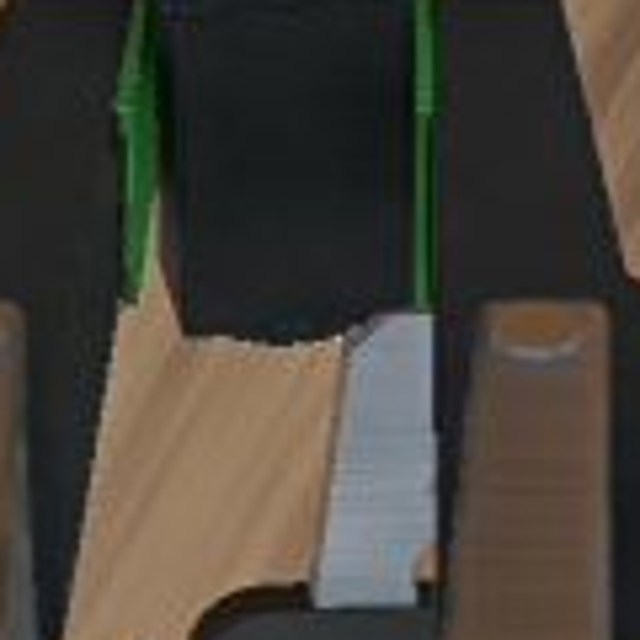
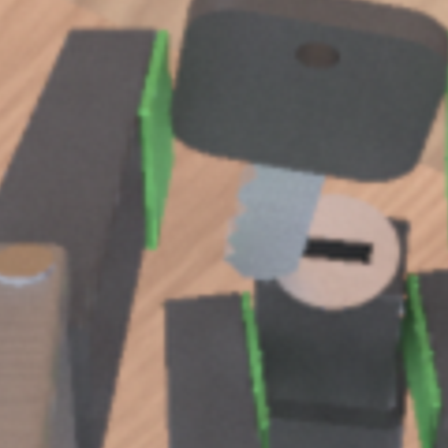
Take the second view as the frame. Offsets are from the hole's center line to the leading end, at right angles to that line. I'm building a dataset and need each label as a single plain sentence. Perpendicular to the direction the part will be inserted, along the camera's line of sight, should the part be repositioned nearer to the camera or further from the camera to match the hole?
It should be repositioned further from the camera.
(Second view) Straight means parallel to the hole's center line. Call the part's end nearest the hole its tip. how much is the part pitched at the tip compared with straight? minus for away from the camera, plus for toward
-3°
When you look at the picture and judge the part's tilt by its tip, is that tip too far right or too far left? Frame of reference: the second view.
The tip is too far left.
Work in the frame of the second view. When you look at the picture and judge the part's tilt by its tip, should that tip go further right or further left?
The tip should go further right.
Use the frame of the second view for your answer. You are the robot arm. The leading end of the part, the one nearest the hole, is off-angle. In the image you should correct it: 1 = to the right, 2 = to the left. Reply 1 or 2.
1
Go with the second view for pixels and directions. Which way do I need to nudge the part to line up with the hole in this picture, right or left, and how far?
Right, 8.1 mm
